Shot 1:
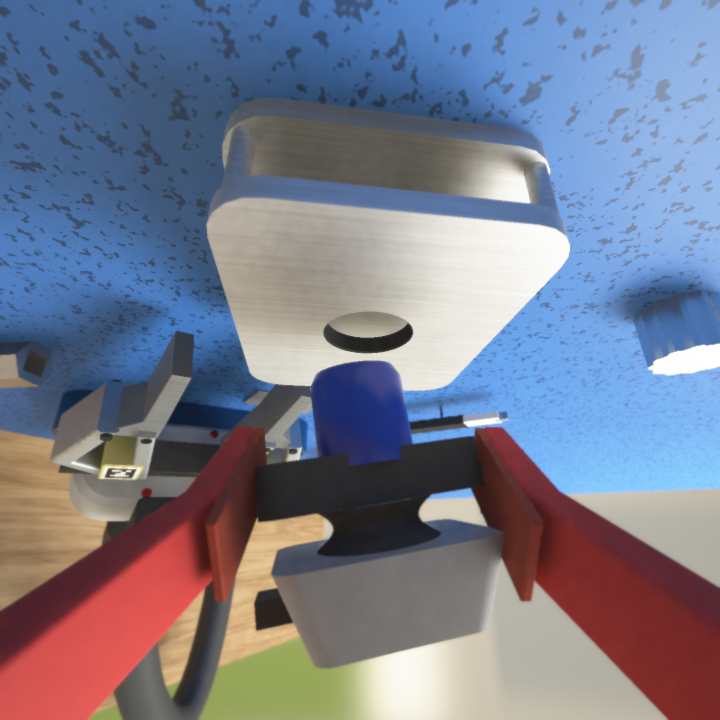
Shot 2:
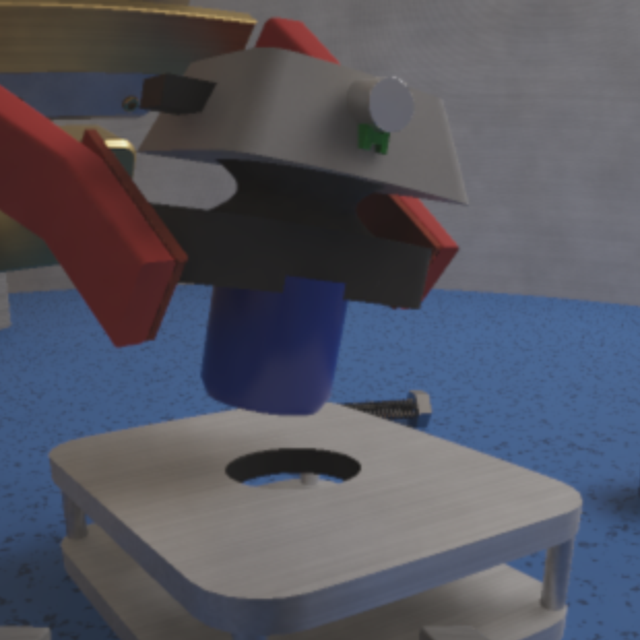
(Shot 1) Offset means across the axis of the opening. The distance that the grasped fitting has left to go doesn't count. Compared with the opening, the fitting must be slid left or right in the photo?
Right

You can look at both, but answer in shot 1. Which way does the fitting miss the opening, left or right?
left

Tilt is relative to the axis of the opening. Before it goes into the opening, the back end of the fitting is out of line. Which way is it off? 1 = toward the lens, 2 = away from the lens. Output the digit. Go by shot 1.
2

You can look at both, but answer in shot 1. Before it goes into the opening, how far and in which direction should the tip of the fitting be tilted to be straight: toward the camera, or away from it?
7.6° away from the camera

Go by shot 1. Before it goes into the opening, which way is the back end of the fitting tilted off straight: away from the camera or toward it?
The back end is tilted 7.6° away from the camera.

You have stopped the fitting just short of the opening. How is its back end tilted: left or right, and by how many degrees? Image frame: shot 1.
Right, 8.3°

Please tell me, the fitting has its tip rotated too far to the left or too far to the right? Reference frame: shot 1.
Too far to the left.

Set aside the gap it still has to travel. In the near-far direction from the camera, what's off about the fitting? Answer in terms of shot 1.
It's too near the camera.
